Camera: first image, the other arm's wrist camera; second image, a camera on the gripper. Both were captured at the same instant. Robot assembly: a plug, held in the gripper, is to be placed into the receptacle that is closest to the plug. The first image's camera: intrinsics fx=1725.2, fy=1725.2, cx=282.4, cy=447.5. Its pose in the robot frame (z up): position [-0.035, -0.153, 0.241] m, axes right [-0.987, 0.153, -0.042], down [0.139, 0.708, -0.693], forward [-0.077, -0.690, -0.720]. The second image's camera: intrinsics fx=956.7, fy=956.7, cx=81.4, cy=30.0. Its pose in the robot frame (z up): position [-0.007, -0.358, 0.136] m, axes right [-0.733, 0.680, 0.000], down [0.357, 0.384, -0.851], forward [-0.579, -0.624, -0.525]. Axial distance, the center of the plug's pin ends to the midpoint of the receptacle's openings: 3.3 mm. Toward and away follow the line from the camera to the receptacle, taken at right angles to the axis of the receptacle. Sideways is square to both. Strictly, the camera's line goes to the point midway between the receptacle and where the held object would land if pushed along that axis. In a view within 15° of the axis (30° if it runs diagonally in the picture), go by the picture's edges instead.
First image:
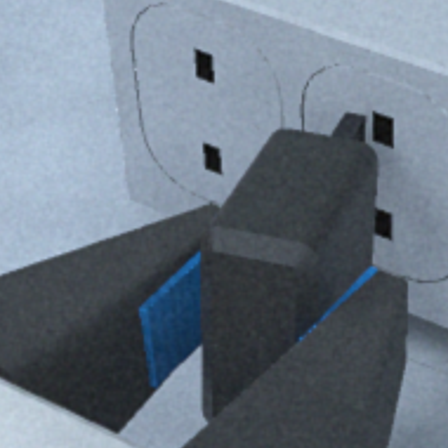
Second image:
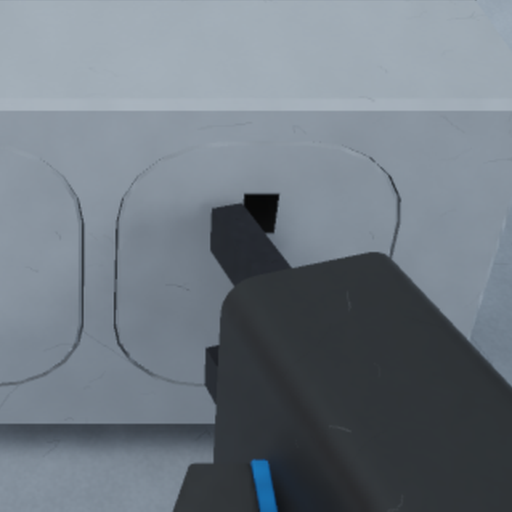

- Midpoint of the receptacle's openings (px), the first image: (383, 178)
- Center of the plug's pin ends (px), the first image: (353, 179)
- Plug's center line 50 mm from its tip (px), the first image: (269, 323)
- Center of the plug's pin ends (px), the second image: (220, 294)
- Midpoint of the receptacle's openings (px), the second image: (251, 275)
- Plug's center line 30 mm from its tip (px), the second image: (338, 478)
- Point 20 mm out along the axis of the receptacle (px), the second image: (277, 404)
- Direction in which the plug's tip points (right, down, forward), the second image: [-0.27, -0.38, 0.88]
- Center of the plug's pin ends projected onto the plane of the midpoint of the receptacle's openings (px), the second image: (217, 275)
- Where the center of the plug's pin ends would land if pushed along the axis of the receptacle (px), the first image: (362, 170)
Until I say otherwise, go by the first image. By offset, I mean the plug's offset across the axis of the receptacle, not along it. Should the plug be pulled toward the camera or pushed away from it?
pulled
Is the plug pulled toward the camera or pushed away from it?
pushed
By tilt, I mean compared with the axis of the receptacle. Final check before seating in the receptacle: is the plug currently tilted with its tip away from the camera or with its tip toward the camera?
It is tilted with its tip 15.8° away from the camera.
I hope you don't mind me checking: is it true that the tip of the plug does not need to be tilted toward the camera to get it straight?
No
